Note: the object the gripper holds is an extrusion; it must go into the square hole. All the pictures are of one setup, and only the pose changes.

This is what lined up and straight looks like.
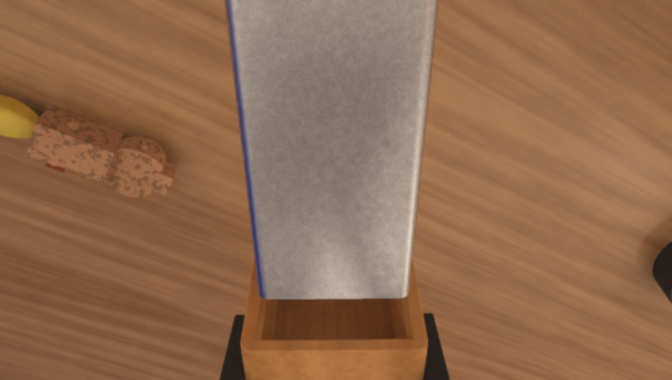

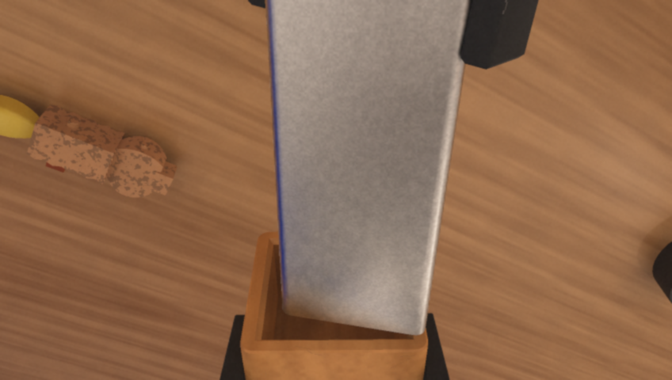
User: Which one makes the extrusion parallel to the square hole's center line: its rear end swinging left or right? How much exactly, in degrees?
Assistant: Left, 1.0°
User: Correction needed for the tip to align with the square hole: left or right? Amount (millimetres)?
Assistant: Left, 6 mm
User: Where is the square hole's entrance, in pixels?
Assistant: [333, 283]
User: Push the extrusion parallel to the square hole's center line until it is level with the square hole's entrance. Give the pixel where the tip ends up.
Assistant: [361, 283]

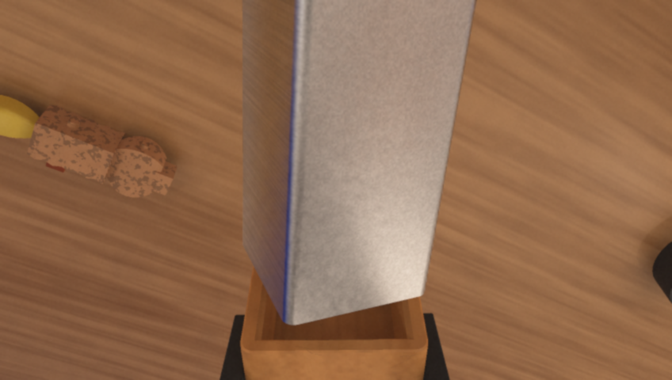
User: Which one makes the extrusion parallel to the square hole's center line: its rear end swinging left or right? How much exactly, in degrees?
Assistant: Left, 4.5°
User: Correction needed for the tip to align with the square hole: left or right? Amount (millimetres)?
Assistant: Right, 1 mm
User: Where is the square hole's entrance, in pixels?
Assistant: [333, 283]
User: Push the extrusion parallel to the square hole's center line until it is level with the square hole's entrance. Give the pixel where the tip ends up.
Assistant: [330, 301]

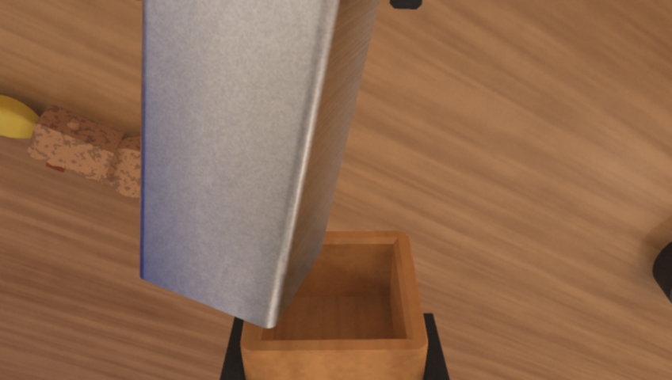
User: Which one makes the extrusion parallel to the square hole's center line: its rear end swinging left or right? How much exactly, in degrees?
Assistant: Left, 11.6°
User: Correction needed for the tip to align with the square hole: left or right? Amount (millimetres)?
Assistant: Right, 21 mm
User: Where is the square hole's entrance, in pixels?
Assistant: [333, 283]
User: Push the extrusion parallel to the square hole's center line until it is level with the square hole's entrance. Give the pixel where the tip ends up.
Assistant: [241, 290]

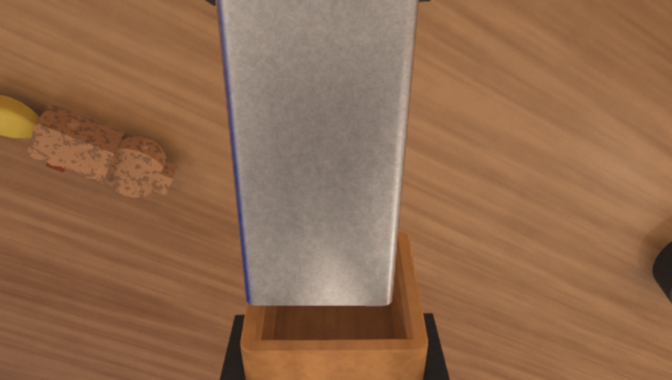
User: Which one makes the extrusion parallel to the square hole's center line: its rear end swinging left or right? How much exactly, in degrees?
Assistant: Left, 0.9°
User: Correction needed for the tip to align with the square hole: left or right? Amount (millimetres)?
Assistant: Right, 3 mm
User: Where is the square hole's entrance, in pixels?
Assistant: [333, 283]
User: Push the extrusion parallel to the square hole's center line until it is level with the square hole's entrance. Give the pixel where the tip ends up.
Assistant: [320, 279]

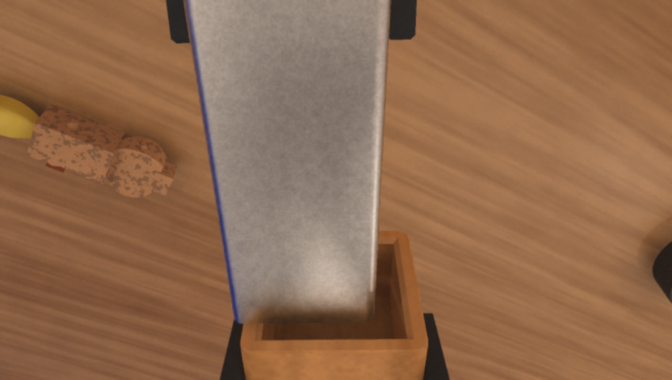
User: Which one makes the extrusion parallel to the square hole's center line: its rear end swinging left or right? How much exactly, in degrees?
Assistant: 0.0°
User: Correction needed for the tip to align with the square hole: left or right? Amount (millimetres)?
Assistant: Right, 6 mm
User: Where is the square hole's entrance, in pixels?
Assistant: [333, 283]
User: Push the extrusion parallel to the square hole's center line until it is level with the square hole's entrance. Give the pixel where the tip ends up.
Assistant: [306, 275]

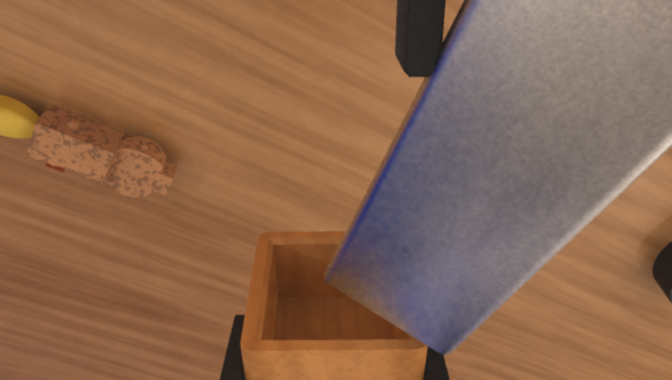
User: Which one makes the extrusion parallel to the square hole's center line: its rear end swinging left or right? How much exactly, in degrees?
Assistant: Left, 17.3°
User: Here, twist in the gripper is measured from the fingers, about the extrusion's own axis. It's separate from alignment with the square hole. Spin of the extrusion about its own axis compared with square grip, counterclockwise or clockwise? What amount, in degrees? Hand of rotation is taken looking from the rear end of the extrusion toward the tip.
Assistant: Clockwise, 28.1°
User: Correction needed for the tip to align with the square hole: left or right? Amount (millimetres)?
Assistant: Left, 17 mm
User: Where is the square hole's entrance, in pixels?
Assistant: [333, 283]
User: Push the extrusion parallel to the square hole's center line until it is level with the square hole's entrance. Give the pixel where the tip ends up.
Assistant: [408, 289]

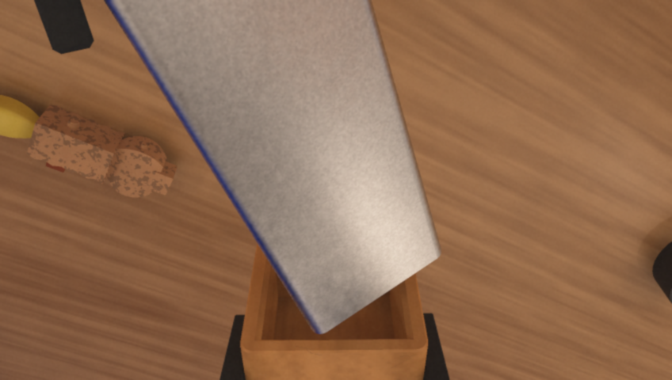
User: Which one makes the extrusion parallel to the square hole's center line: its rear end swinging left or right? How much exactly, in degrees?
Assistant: Right, 17.2°
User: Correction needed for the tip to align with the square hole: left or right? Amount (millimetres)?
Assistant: Left, 3 mm
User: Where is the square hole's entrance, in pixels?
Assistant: [333, 283]
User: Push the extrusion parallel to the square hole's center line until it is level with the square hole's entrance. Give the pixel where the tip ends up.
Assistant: [346, 291]
